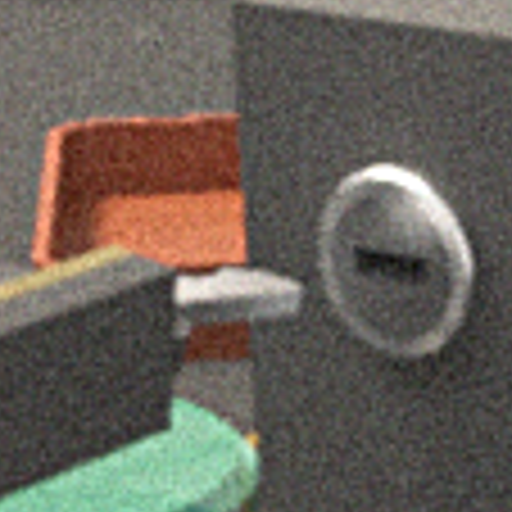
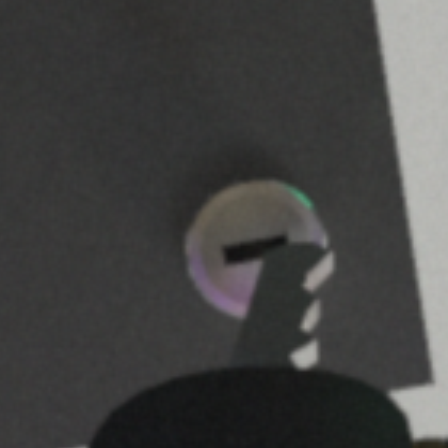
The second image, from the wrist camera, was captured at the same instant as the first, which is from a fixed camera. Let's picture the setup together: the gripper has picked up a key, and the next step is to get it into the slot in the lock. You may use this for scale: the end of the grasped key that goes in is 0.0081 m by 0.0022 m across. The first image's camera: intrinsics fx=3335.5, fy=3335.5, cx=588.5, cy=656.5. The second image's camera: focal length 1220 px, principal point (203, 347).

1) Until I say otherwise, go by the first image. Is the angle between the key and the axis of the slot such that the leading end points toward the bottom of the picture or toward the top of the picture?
Down
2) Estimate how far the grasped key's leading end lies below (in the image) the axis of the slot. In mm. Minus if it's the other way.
-1.9
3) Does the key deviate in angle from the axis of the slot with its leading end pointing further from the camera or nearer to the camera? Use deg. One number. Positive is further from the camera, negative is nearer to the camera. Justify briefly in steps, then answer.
Leading end at (274, 289)
10 mm back along its center line: (221, 294)
If it were straight, that would be at (201, 316)
The difference has a component of 23.1 px nearer to the camera
At about 8.22 px/mm, that's 23.1 / 8.22 = 2.8 mm
Its rear end leans asin(2.8 / 10) = 16° that way, so its leading end points further from the camera
Answer: 16
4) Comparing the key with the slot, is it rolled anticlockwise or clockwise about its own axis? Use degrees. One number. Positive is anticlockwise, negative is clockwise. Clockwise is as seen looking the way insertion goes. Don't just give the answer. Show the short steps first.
Across its leading end, its midline runs from (272, 301) to (277, 276)
Matched to the slot, that would run from (273, 301) to (275, 276)
So it's rolled about 7° clockwise
Answer: -7
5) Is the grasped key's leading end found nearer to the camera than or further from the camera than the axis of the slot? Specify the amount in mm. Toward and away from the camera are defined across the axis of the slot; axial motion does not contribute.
5.1 mm further
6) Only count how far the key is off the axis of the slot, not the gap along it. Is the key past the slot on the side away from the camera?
Yes
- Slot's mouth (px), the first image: (391, 266)
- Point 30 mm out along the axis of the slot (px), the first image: (174, 351)
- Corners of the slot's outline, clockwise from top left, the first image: (354, 245), (428, 259), (429, 288), (355, 274)
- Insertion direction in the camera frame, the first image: [0.57, -0.33, 0.76]
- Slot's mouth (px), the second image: (256, 250)
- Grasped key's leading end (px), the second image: (303, 250)
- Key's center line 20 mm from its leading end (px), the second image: (283, 327)
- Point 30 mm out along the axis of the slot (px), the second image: (263, 290)
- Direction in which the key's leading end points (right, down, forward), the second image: [0.17, -0.46, 0.87]
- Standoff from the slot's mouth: 10.2 mm
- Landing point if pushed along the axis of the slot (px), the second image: (298, 239)
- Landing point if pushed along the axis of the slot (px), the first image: (345, 261)
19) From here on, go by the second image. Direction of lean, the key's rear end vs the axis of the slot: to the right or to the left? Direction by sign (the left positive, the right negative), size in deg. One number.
9
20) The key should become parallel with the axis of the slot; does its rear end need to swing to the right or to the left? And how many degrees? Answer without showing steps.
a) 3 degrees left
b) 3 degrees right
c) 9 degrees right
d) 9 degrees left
c
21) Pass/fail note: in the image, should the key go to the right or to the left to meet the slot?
To the left
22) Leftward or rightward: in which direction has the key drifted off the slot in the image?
Rightward
